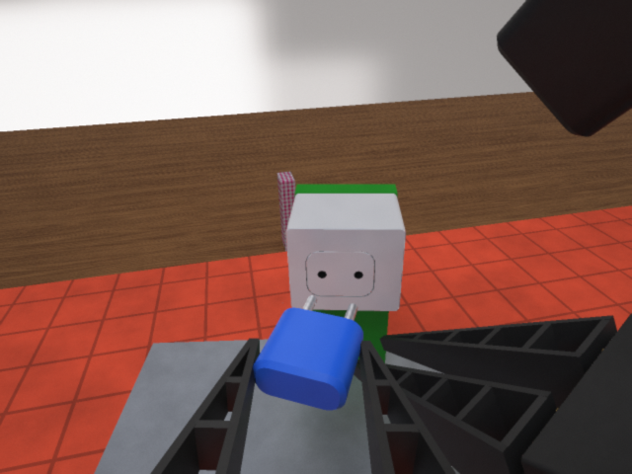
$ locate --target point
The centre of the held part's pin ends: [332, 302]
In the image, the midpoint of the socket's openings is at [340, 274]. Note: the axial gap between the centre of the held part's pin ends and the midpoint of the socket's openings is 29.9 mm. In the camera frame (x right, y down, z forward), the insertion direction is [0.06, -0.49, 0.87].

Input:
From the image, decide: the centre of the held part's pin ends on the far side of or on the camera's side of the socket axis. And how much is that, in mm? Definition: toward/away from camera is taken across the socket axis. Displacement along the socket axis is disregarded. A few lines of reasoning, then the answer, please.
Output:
Tip at [332, 302], socket at [340, 274]
Gap along the axis ≈ 29.9 mm
Pushed straight in, it lands at [334, 266]
Its miss has a component of 8.2 px towards the camera
Scale that way ≈ 1.6 px/mm
Offset = 8.2 / 1.6 = 5.1 mm
=> camera's side, 5.1 mm

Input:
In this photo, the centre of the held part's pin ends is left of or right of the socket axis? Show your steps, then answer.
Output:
Tip at [332, 302], socket at [340, 274]
Gap along the axis ≈ 29.9 mm
Pushed straight in, it lands at [334, 266]
Its miss has a component of 5.9 px left
Scale that way ≈ 1.93 px/mm
Offset = 5.9 / 1.93 = 3.1 mm
=> left

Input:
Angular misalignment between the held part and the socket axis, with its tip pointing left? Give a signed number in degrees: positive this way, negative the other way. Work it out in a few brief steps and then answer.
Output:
Tip at [332, 302]
50 mm back along its center line: [297, 387]
If it were straight, that would be at [328, 391]
The difference has a component of 31.8 px left
At about 2.83 px/mm, that's 31.8 / 2.83 = 11.2 mm
Its tail end leans asin(11.2 / 50) = 13° that way, so its tip points right
=> -13
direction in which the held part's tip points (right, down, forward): [0.29, -0.47, 0.83]
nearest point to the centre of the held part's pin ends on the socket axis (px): [339, 311]
